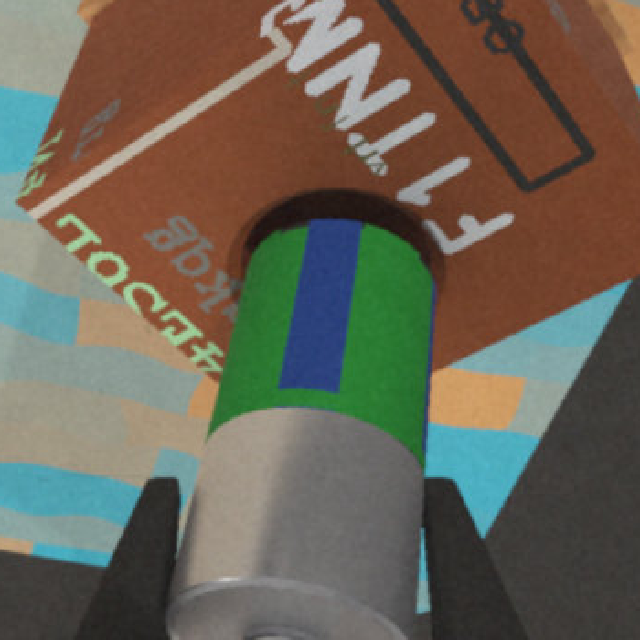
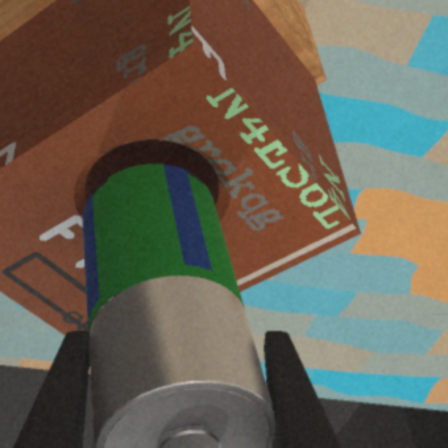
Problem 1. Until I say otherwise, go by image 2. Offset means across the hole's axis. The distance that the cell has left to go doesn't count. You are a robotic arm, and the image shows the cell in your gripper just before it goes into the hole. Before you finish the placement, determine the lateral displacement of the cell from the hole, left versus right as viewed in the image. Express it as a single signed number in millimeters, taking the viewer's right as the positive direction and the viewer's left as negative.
-0.7 mm
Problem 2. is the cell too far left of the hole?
yes
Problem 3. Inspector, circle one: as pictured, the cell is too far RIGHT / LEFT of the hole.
Left
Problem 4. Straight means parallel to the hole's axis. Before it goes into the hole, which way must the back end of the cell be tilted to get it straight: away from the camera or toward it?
The back end must be tilted 6.3° away from the camera.
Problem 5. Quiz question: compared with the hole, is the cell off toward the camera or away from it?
Away from it
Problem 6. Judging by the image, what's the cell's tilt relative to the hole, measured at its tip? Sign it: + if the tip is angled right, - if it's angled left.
-6.0°
